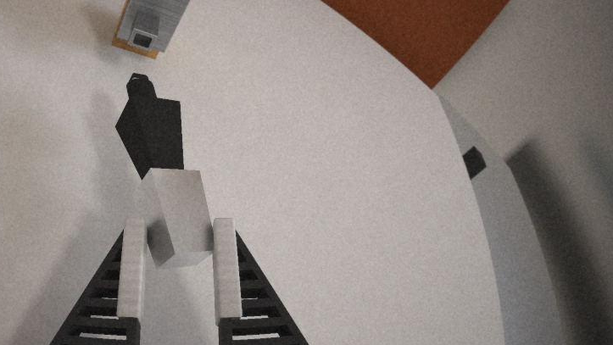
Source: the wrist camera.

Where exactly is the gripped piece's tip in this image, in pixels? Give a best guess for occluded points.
[137, 77]
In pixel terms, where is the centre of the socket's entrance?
[142, 40]
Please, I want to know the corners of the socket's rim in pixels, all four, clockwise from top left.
[136, 32], [152, 38], [148, 48], [132, 43]
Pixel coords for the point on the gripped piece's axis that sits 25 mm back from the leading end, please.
[149, 123]
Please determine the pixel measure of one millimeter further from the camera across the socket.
1.8
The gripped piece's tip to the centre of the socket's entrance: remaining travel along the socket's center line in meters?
0.0269 m
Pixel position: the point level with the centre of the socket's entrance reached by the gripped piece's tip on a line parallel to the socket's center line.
[142, 43]
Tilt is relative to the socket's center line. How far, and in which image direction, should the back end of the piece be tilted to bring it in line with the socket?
16° to the left
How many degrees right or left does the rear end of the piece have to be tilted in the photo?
16° left.
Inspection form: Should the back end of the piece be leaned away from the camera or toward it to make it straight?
The back end should be leaned 5° toward the camera.
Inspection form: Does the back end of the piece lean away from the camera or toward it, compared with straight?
The back end leans 5° away from the camera.
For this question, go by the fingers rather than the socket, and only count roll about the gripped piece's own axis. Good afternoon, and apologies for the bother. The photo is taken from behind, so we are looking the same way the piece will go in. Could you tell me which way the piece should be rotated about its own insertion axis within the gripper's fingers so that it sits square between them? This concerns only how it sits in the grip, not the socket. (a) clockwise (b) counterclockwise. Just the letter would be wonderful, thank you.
b
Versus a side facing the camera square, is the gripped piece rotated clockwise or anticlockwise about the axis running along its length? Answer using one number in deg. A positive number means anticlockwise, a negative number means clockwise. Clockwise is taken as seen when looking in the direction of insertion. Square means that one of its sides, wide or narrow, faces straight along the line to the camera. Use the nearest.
-32
